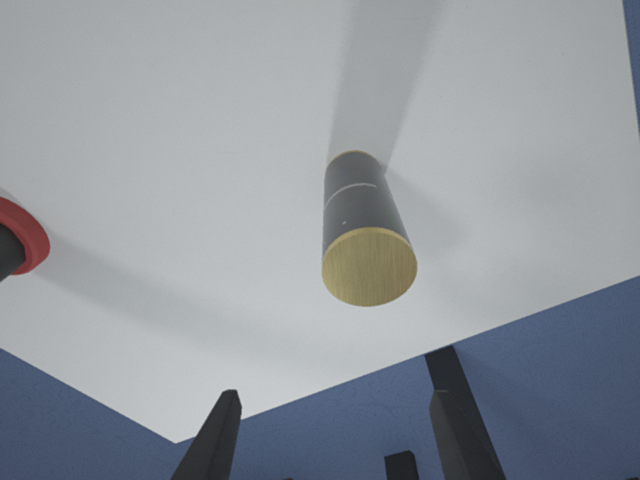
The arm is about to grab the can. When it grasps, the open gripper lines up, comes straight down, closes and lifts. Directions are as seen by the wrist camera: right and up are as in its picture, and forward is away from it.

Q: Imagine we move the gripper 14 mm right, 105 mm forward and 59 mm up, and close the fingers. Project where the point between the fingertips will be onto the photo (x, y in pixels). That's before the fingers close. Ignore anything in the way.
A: [347, 233]

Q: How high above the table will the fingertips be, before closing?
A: 89 mm

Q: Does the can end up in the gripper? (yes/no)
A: no

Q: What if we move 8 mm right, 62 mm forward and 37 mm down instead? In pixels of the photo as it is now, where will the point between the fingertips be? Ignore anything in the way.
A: [344, 410]

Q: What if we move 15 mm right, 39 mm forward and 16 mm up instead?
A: [363, 323]

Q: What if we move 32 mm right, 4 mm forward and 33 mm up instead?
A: [422, 300]

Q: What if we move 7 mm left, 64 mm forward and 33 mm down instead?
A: [315, 399]
